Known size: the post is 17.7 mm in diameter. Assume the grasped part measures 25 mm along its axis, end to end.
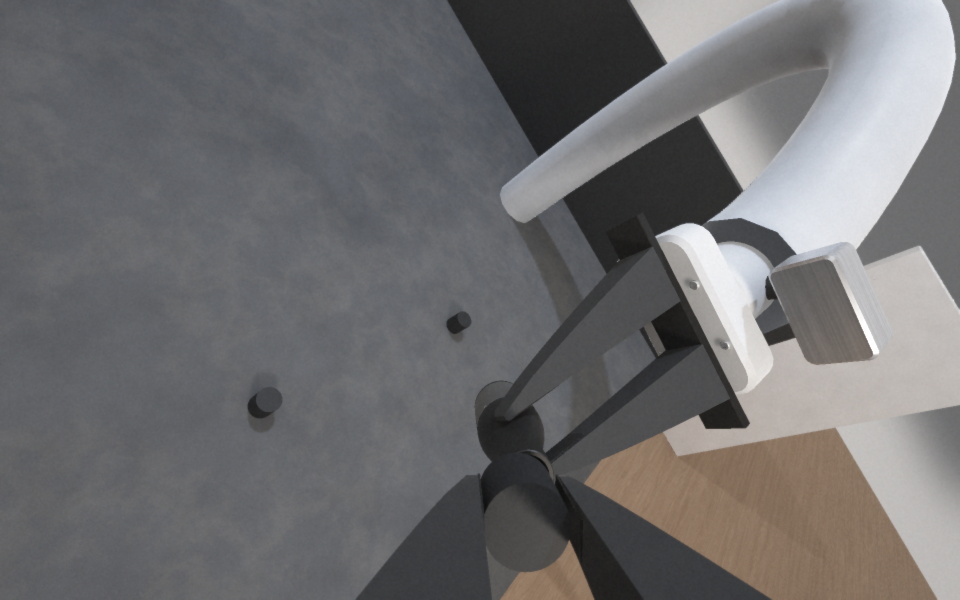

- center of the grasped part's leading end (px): (515, 489)
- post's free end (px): (527, 476)
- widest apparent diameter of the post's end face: 53 px
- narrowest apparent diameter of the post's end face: 52 px
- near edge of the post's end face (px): (519, 451)
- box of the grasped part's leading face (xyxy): [479, 452, 552, 526]
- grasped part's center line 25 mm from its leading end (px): (526, 526)
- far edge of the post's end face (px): (536, 501)
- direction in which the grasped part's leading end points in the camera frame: [-0.03, 0.01, 1.00]
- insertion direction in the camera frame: [-0.03, 0.01, 1.00]
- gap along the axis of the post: 10.7 mm
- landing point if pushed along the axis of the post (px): (512, 476)

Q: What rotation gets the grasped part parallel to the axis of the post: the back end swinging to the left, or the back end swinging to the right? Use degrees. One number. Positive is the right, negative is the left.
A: 0

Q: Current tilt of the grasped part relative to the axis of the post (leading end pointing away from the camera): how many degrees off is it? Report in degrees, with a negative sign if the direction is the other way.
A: 0
